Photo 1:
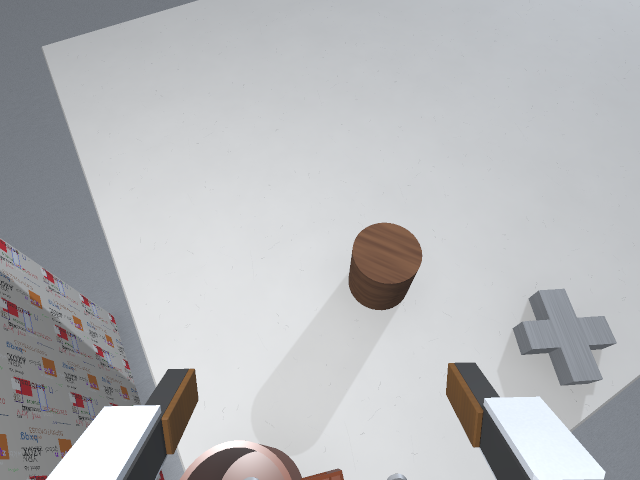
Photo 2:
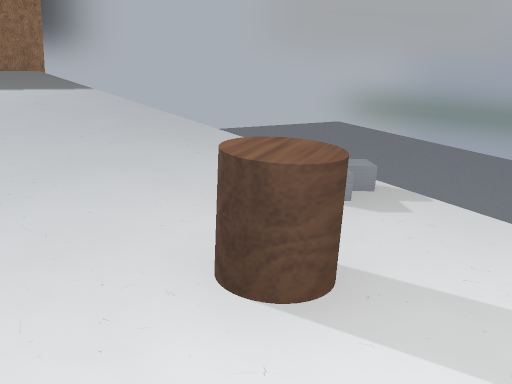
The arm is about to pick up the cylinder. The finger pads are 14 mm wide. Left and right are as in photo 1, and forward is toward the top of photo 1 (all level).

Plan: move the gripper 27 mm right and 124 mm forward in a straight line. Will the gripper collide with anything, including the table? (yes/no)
no
